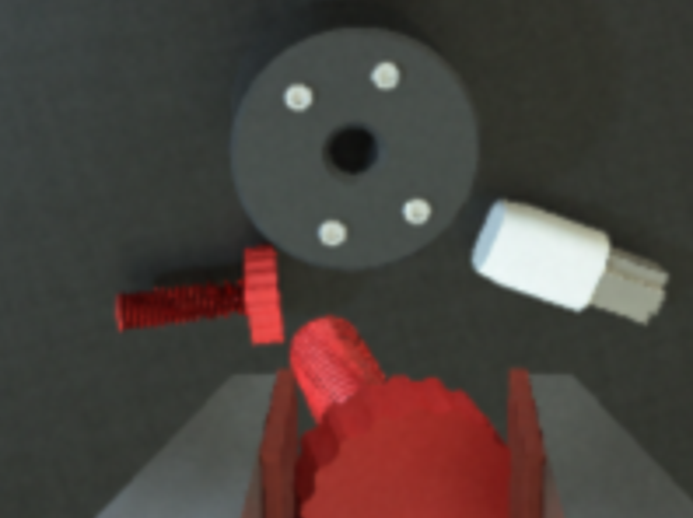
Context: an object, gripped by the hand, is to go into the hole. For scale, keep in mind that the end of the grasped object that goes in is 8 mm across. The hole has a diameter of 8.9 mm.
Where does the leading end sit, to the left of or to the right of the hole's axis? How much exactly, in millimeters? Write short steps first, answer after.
Leading end at [325, 349], hole at [355, 153]
Gap along the axis ≈ 87.7 mm
Pushed straight in, it lands at [291, 129]
Its miss has a component of 56.7 px to the left
Scale that way ≈ 5.61 px/mm
Offset = 56.7 / 5.61 = 10.1 mm
So: 10.1 mm left
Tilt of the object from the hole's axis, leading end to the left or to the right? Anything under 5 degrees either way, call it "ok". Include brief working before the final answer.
Leading end at [325, 349]
30 mm back along its center line: [406, 502]
If it were straight, that would be at [349, 510]
The difference has a component of 57.1 px to the right
At about 12.0 px/mm, that's 57.1 / 12.0 = 4.8 mm
Its rear end leans asin(4.8 / 30) = 9° that way, so its leading end points to the left
So: Left
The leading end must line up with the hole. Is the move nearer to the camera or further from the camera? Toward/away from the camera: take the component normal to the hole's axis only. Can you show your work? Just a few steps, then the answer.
Leading end at [325, 349], hole at [355, 153]
Gap along the axis ≈ 87.7 mm
Pushed straight in, it lands at [291, 129]
Its miss has a component of 38.3 px nearer to the camera
Scale that way ≈ 5.37 px/mm
Offset = 38.3 / 5.37 = 7.1 mm
So: Further
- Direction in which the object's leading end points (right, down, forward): [-0.29, -0.22, 0.93]
